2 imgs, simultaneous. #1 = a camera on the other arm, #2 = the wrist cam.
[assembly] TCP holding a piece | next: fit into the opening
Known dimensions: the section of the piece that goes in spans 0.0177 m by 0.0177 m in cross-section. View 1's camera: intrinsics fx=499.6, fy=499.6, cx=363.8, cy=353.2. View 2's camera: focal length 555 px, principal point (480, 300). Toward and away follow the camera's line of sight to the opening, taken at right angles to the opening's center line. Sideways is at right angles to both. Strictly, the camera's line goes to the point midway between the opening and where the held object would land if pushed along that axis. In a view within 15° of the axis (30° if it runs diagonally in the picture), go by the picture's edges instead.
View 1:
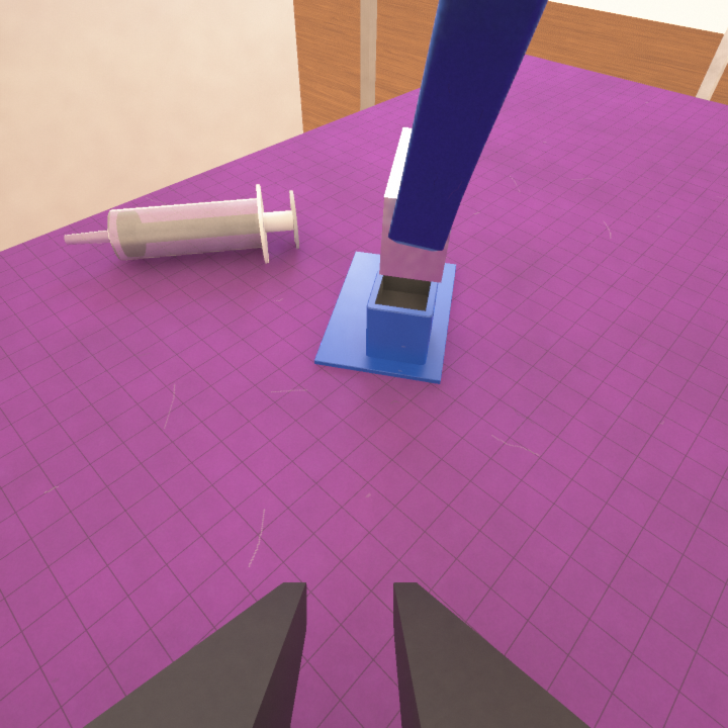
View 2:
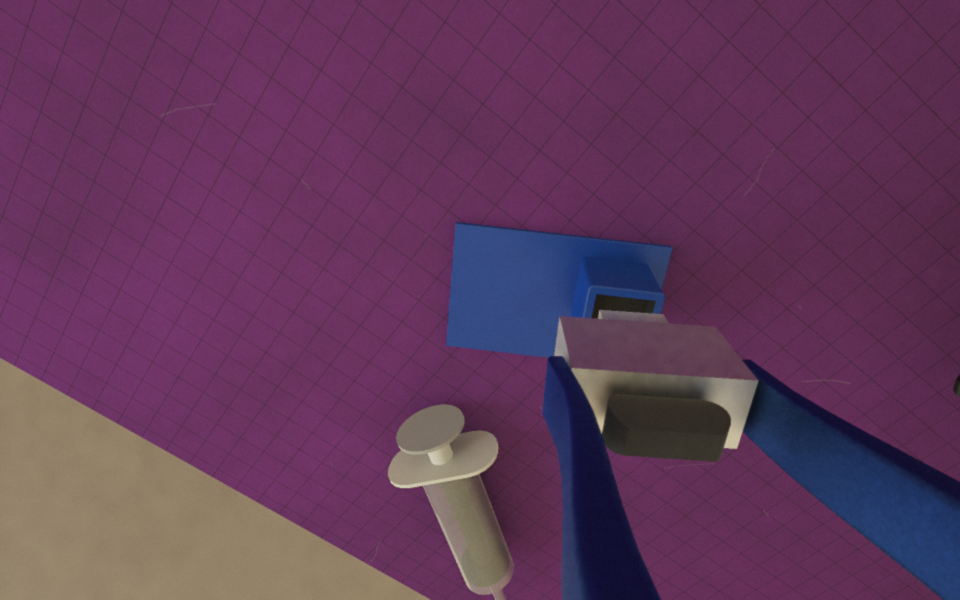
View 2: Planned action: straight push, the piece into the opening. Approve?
No. Tilt the piece's tail end 3 degrees to the left, pivoting on its tip. Shift the piece 0.003 m away from the viewer. Then push it straight in.

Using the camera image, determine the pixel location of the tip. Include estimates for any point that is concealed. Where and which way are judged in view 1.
(414, 257)

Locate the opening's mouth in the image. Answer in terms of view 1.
(403, 291)

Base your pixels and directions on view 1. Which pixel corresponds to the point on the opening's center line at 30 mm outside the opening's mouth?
(410, 217)

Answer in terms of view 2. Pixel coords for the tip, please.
(625, 338)

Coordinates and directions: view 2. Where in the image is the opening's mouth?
(620, 323)

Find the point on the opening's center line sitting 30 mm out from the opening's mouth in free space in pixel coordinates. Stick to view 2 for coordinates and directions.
(638, 377)

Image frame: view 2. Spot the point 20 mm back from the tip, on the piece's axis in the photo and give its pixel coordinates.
(642, 376)

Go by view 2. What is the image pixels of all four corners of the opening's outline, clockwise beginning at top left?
(596, 293), (656, 300), (642, 351), (585, 345)

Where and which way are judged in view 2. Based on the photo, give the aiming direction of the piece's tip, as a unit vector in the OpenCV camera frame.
[0.03, -0.41, 0.91]

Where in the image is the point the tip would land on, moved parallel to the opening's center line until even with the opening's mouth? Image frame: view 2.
(617, 315)

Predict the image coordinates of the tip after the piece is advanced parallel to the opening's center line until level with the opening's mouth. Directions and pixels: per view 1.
(411, 290)
